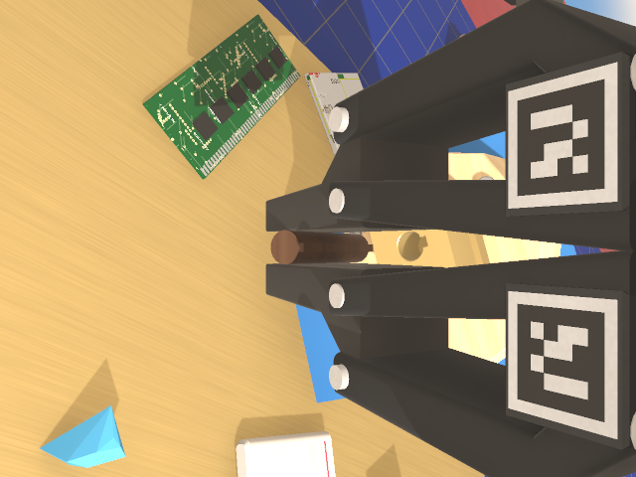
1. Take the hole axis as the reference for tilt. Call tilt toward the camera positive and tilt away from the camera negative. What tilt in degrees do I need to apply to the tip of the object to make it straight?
+8°
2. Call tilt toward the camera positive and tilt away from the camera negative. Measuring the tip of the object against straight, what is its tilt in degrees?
-8°
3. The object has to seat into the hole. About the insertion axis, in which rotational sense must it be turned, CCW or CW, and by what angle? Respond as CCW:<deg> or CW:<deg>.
CCW:16
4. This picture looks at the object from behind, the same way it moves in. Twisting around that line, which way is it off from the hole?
Clockwise.
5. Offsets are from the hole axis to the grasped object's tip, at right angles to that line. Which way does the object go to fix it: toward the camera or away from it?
Toward the camera, 2.6 mm.
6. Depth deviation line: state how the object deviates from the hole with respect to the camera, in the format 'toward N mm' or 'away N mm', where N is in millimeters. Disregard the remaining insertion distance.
away 2.6 mm
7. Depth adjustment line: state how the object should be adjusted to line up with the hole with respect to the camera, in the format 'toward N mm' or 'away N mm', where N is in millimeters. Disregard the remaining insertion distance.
toward 2.6 mm
